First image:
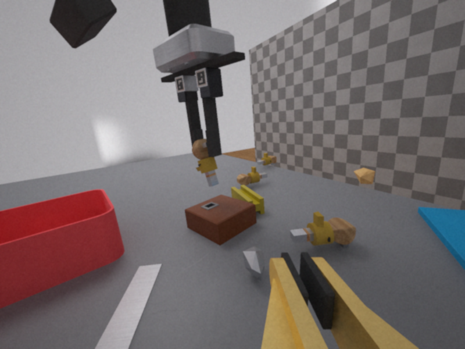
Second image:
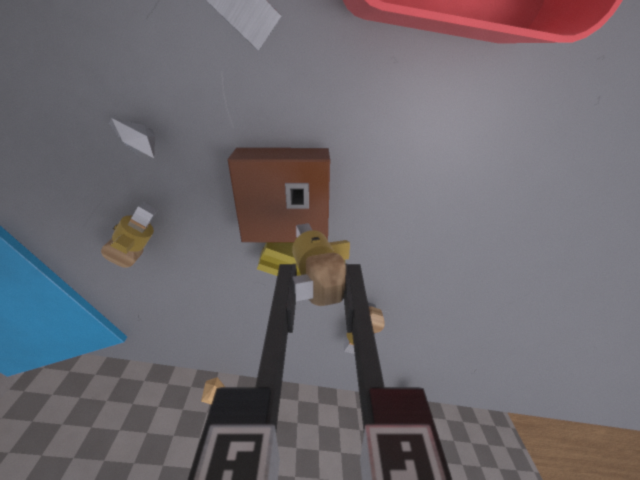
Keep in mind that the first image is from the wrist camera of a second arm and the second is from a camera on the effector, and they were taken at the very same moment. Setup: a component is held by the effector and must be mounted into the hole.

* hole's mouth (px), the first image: [209, 205]
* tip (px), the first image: [214, 185]
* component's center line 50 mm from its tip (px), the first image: [202, 146]
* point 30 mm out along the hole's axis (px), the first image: [206, 182]
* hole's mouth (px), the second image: [297, 196]
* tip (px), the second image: [302, 231]
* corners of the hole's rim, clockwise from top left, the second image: [290, 188], [303, 188], [303, 204], [291, 204]
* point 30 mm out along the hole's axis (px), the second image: [294, 219]
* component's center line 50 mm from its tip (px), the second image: [327, 283]
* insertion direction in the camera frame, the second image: [-0.02, -0.55, 0.83]
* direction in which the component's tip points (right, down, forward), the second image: [-0.28, -0.51, 0.82]
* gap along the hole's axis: 21.4 mm
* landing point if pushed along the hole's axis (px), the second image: [303, 214]
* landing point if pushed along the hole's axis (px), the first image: [215, 201]
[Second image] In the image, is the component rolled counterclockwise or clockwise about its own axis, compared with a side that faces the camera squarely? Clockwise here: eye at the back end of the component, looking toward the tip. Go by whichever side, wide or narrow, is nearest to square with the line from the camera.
clockwise
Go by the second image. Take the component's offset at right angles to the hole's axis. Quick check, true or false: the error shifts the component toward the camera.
False
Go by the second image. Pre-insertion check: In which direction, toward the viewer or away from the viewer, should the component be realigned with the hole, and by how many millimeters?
Toward the viewer, 12.4 mm
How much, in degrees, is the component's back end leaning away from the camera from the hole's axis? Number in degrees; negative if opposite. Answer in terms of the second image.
-3
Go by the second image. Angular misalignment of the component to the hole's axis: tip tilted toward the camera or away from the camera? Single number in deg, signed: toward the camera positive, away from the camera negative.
-3
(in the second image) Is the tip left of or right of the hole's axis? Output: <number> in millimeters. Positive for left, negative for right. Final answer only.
-5.0
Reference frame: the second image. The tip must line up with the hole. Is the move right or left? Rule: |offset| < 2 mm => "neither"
left
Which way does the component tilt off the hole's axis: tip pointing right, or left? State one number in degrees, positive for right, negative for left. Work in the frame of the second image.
-15
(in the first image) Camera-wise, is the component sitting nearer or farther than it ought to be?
farther
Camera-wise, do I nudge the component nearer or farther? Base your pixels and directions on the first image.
nearer
